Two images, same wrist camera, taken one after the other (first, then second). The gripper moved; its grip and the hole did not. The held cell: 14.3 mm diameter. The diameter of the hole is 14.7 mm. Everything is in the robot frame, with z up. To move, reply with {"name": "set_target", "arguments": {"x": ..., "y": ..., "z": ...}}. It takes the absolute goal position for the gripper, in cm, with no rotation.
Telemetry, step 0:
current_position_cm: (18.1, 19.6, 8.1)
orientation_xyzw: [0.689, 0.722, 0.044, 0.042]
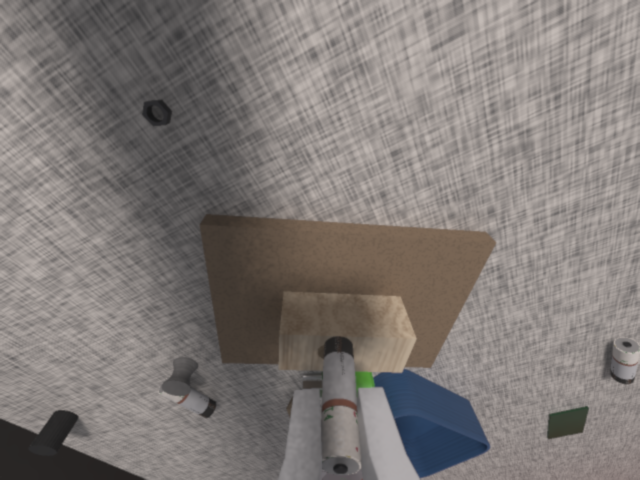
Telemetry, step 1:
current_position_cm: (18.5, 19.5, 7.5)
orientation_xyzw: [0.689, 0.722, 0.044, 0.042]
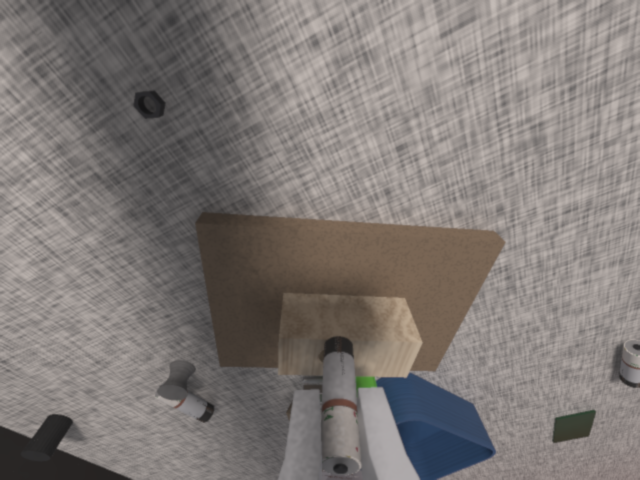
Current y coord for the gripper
19.5
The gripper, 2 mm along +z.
{"name": "set_target", "arguments": {"x": 18.5, "y": 19.5, "z": 7.7}}
